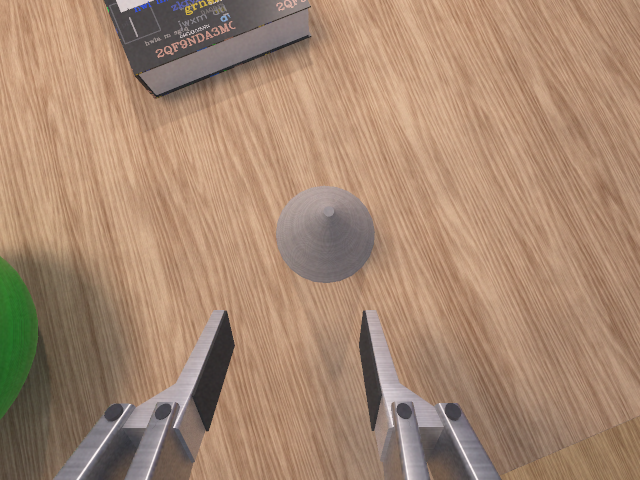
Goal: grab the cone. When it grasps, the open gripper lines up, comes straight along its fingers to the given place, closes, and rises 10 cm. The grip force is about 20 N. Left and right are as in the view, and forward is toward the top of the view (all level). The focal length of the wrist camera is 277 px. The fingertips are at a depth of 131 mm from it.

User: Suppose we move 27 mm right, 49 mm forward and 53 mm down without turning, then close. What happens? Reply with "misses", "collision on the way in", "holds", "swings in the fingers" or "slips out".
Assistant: collision on the way in
